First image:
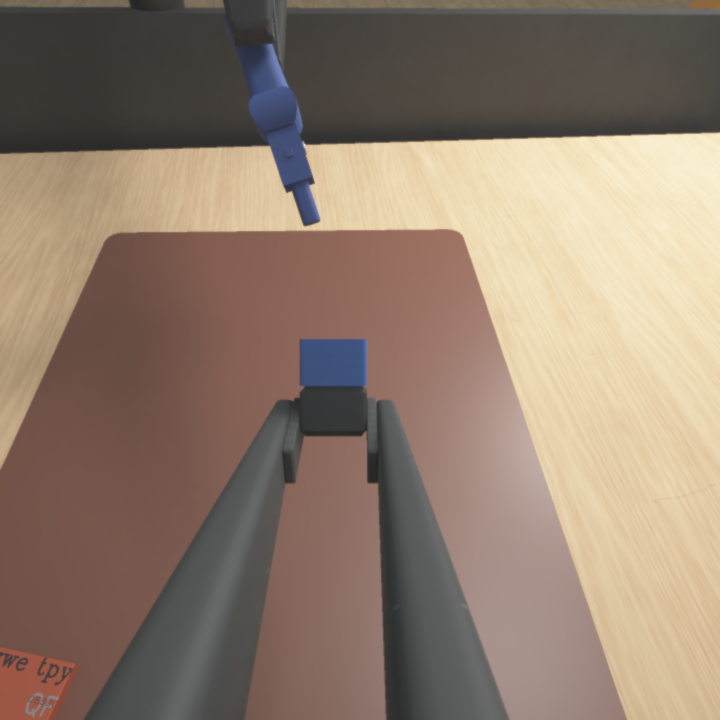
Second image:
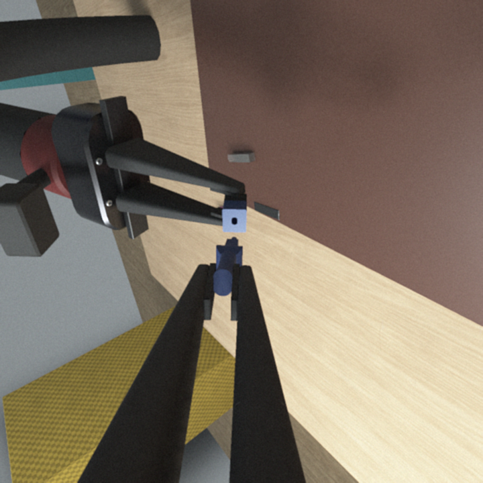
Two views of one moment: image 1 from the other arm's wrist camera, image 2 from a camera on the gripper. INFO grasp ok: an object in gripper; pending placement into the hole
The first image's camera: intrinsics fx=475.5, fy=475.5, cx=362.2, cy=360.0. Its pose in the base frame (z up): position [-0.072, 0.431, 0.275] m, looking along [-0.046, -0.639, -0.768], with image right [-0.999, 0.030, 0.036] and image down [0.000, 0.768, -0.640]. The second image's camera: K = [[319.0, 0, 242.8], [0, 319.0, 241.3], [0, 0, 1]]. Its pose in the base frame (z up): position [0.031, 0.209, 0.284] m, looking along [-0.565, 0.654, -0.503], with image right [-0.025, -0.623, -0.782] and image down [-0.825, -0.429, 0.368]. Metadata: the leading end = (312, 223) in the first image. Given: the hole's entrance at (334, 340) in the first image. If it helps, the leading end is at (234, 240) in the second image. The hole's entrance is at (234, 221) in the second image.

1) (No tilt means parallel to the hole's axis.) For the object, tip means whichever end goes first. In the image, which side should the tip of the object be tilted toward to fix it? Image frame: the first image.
Left
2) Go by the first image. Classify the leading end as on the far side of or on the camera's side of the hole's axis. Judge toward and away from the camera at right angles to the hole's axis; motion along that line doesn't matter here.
Far side
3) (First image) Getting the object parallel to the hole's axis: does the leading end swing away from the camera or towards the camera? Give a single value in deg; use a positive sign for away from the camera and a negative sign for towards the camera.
-0.7
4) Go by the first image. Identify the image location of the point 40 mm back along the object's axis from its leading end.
(263, 74)
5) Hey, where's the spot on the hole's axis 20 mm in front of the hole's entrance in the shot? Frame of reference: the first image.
(334, 263)
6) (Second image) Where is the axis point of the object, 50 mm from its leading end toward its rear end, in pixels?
(224, 276)
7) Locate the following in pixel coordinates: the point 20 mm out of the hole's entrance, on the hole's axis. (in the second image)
(233, 238)
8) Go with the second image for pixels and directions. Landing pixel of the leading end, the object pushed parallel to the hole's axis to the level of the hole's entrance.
(236, 212)
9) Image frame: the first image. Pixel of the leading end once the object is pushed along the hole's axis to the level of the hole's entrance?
(311, 340)
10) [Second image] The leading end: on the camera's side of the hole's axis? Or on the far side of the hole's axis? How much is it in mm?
Camera's side, 6 mm
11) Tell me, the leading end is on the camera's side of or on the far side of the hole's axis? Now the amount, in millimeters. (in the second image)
Camera's side, 6 mm
